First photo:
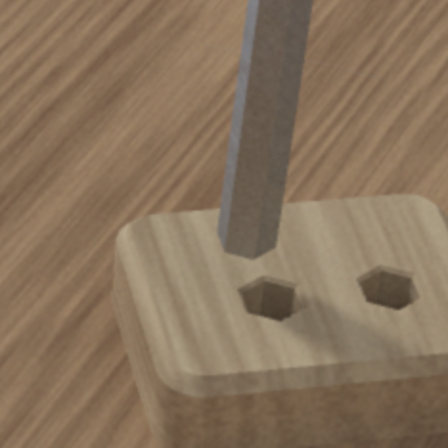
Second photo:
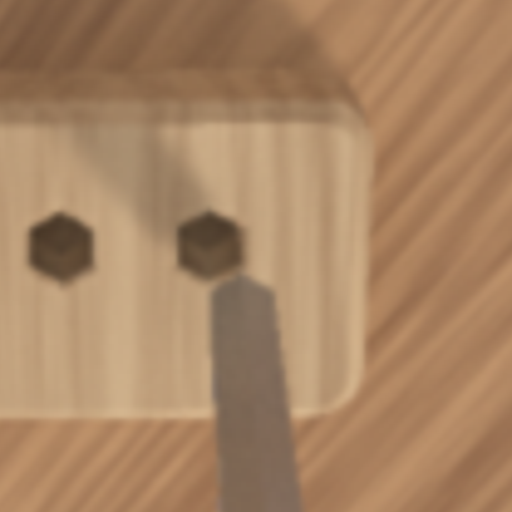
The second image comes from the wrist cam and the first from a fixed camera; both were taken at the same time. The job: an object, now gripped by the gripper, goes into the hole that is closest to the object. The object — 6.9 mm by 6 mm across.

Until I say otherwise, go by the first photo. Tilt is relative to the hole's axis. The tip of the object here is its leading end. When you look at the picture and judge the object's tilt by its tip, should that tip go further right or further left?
The tip should go further right.
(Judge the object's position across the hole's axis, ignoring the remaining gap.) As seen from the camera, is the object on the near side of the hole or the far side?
far
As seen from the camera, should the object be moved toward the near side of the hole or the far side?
near
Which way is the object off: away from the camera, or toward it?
away
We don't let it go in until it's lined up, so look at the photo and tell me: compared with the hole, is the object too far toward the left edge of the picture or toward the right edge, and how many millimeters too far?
Toward the left edge, 3.6 mm
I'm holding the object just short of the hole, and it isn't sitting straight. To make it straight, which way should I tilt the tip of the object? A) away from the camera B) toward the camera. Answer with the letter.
B
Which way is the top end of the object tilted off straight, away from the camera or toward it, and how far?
Toward the camera, 2 degrees
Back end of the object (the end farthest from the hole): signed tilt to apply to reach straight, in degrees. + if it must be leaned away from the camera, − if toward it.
2°
